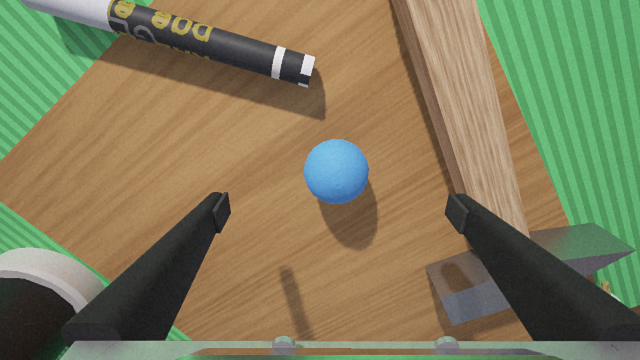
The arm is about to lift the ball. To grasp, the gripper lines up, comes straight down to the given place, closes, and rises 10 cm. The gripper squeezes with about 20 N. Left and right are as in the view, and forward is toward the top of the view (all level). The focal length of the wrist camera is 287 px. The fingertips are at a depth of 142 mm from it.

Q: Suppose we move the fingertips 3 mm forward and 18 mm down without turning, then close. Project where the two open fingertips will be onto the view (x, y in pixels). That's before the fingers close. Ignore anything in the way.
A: (238, 181) and (434, 182)

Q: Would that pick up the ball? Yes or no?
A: No

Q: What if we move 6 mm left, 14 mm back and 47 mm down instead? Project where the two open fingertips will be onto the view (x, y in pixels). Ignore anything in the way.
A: (242, 185) and (404, 186)

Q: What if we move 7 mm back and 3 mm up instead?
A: (230, 217) and (445, 218)

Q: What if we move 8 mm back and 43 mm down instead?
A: (250, 179) and (417, 180)

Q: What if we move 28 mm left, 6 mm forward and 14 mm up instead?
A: (156, 206) and (398, 207)

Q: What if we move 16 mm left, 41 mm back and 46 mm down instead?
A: (232, 220) and (385, 220)

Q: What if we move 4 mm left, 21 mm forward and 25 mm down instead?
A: (231, 144) and (428, 145)

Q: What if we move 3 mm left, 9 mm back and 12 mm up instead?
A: (218, 231) and (445, 231)
